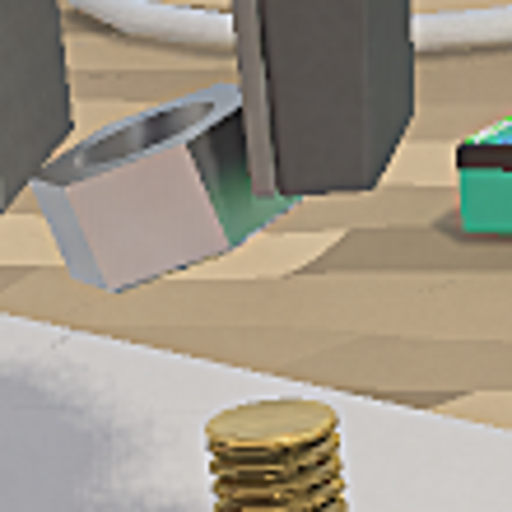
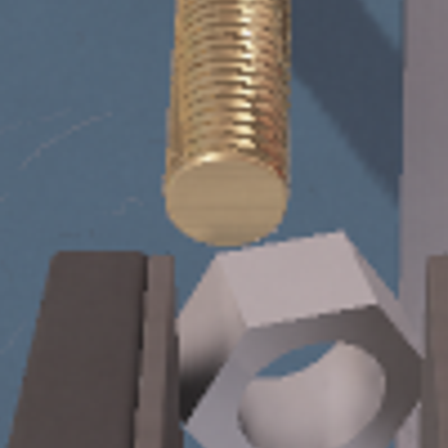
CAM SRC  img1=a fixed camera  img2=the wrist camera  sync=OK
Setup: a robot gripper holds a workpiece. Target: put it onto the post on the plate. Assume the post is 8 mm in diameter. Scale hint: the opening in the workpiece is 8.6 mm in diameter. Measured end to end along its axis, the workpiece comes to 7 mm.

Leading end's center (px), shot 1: (191, 240)
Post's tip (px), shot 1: (270, 417)
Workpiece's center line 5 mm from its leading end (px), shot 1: (156, 162)
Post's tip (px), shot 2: (226, 203)
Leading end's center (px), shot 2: (279, 323)
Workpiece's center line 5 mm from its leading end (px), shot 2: (303, 380)
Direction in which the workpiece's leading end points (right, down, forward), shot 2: [-0.28, -0.57, 0.77]
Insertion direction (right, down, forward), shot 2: [0.00, -0.63, 0.78]
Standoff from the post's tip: 11.0 mm
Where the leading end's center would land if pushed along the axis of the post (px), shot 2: (280, 200)
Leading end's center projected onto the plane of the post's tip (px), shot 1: (212, 422)

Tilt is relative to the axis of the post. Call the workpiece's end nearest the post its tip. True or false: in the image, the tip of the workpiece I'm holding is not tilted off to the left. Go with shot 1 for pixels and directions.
True

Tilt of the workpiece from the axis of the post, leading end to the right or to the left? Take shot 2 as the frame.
Left

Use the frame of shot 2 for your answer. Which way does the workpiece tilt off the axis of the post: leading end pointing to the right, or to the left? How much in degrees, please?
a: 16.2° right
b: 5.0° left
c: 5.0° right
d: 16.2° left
d
